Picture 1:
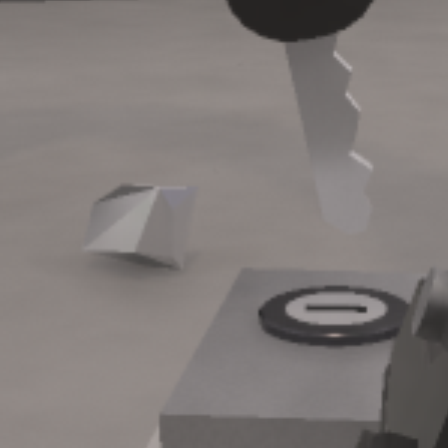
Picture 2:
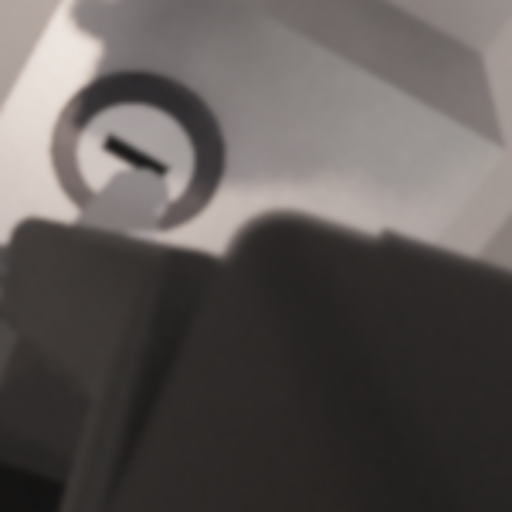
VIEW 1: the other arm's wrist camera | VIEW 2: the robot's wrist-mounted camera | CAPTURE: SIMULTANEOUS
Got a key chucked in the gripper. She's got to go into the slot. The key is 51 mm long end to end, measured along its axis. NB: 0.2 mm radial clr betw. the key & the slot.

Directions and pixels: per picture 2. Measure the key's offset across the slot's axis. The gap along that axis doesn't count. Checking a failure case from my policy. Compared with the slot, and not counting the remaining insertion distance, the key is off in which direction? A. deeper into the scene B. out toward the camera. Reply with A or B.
B
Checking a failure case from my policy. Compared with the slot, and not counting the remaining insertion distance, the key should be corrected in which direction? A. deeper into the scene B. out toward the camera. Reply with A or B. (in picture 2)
A
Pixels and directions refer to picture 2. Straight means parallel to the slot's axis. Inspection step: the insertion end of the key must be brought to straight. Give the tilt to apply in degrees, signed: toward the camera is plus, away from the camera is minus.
-8.8°
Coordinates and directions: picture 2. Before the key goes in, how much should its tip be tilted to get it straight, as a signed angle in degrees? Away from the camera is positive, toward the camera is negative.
+8.8°
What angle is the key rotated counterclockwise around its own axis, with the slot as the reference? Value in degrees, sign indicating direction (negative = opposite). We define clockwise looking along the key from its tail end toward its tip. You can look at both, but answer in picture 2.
+7.7
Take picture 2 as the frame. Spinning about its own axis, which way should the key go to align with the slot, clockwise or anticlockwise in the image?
It should go clockwise.
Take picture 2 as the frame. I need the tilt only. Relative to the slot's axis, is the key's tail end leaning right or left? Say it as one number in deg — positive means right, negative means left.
-12.8
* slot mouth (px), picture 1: (336, 308)
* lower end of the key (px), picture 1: (356, 229)
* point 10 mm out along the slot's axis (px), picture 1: (336, 240)
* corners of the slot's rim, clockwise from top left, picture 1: (306, 304), (367, 306), (366, 312), (304, 310)
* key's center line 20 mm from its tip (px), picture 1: (328, 101)
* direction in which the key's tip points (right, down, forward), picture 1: [0.17, 0.92, 0.36]
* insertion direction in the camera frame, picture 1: [-0.02, 0.98, 0.18]
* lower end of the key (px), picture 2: (155, 182)
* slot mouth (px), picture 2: (135, 158)
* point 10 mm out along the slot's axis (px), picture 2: (123, 192)
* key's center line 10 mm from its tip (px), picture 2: (121, 225)
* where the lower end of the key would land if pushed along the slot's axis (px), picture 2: (166, 145)
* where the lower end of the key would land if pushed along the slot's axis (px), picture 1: (355, 301)
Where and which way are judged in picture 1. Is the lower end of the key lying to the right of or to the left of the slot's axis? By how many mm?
2.8 mm right
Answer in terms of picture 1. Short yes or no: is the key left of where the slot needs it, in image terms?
No
